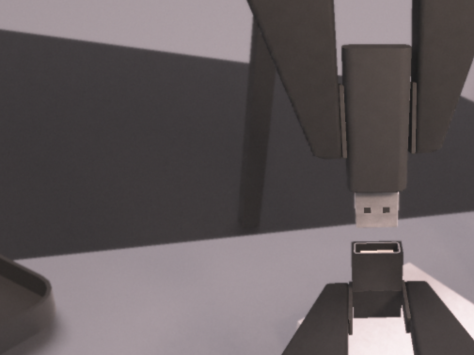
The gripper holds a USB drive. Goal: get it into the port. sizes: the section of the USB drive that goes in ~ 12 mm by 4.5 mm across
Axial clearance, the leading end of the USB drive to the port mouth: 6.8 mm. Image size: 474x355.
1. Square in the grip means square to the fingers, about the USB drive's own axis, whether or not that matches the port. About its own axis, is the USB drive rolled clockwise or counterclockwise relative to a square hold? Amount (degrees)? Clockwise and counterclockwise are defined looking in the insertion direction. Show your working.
Across its leading end, its midline runs from (355, 224) to (397, 223)
Square in the fingers, that would run from (356, 226) to (396, 222)
So it's rolled about 9° clockwise
Answer: Clockwise, 9°
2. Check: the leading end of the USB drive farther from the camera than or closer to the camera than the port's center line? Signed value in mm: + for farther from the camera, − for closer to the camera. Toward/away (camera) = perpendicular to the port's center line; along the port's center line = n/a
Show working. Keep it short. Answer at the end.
Leading end at (376, 224), port at (376, 247)
Gap along the axis ≈ 6.8 mm
Pushed straight in, it lands at (376, 243)
Its miss has a component of 3.8 px farther from the camera
Scale that way ≈ 1.76 px/mm
Offset = 3.8 / 1.76 = 2.2 mm
Answer: +2.2
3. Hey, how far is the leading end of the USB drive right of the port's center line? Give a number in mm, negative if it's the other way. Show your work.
Leading end at (376, 224), port at (376, 247)
Gap along the axis ≈ 6.8 mm
Pushed straight in, it lands at (376, 243)
Its miss has a component of 0.5 px left
Scale that way ≈ 3.36 px/mm
Offset = 0.5 / 3.36 = 0.1 mm
Answer: -0.1
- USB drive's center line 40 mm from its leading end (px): (376, 78)
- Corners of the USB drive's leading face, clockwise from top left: (355, 220), (396, 220), (397, 227), (355, 228)
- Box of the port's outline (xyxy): [355, 242, 399, 252]
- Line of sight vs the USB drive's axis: 61°
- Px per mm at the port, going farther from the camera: 1.8
